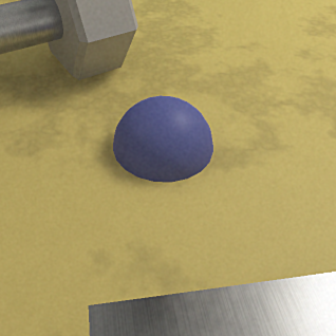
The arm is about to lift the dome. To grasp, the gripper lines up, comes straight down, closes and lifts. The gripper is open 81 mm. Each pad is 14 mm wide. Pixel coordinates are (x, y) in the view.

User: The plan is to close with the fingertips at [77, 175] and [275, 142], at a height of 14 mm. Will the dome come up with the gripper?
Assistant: No.
